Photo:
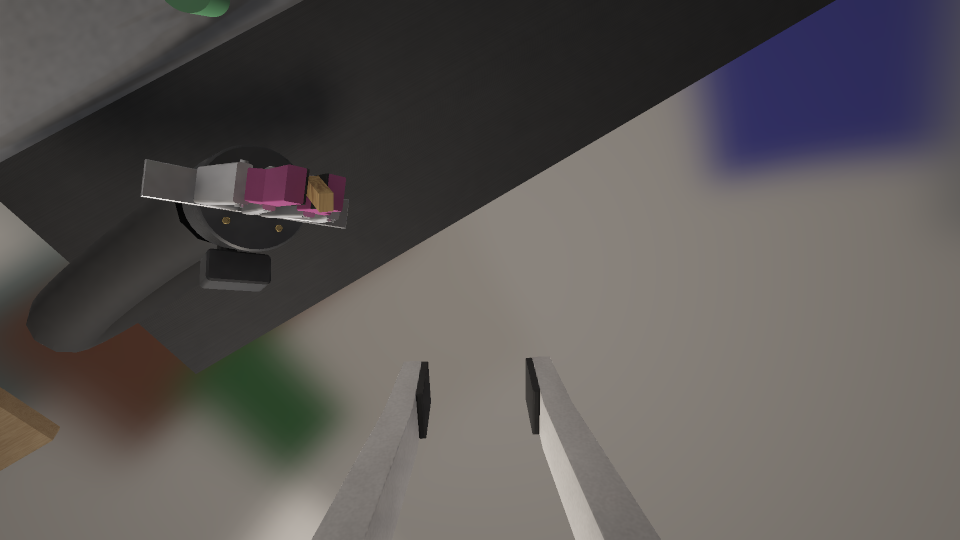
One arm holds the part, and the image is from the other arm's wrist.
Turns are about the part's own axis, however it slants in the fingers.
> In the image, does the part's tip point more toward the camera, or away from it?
toward
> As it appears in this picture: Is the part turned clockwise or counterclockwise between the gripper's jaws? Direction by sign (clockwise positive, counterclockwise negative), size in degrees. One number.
-16
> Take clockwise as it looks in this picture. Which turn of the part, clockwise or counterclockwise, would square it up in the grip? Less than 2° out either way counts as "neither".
clockwise
